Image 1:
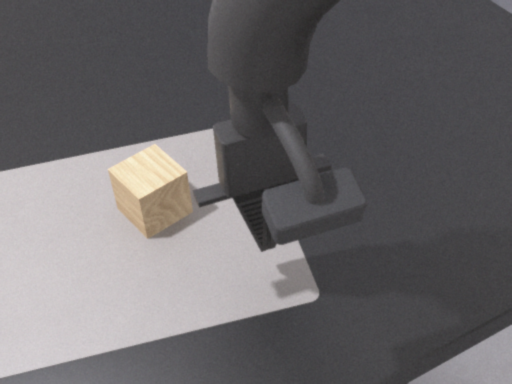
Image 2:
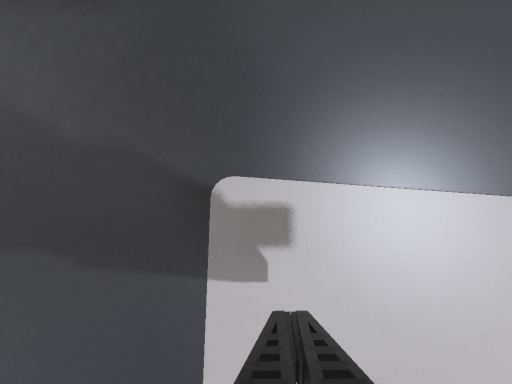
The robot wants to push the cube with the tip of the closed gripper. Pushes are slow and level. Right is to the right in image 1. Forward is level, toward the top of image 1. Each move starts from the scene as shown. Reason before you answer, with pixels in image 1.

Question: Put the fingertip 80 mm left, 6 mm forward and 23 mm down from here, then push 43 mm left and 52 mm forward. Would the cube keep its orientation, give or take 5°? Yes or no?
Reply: Center of mass: [151, 190]
Path: [180, 259] to [141, 220]
Looking along the push, its line passes 20 mm left of the center of mass.
Pushing on the left turns it clockwise.
Answer: No

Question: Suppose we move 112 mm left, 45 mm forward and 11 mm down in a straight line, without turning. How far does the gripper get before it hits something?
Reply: Path of the gripper's tip: [266, 246] to [149, 222]
Height above the table: 28 mm to 17 mm
After 101 mm, a finger hits the cube at [141, 197].
Answer: About 101 mm

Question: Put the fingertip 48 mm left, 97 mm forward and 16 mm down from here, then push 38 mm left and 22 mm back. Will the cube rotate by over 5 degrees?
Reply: Center of mass: [151, 190]
Path: [217, 185] to [178, 202]
Looking along the push, its line passes 14 mm left of the center of mass.
Pushing on the left turns it clockwise.
Answer: Yes
